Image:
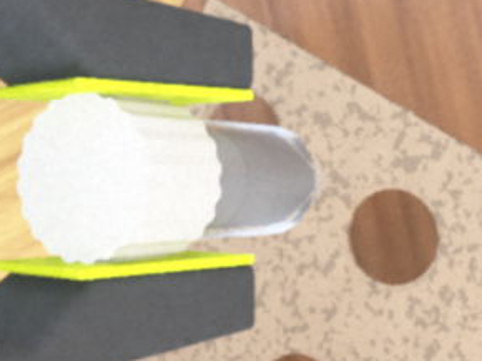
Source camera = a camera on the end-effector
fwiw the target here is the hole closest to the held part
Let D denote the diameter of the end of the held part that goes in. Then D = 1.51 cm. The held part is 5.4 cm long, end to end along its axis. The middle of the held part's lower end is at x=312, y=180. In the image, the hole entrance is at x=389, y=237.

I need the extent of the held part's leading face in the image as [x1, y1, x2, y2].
[301, 167, 324, 192]
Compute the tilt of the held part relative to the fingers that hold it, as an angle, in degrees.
11°
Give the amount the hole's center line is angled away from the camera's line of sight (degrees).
24°
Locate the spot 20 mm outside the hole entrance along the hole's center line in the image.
x=334, y=243
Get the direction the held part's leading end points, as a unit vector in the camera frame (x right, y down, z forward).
[0.60, 0.00, 0.80]
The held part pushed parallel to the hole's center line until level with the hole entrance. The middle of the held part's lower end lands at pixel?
x=379, y=180
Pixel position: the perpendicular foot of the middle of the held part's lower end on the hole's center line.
x=323, y=244
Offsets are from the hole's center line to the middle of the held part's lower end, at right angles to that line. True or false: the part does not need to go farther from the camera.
True
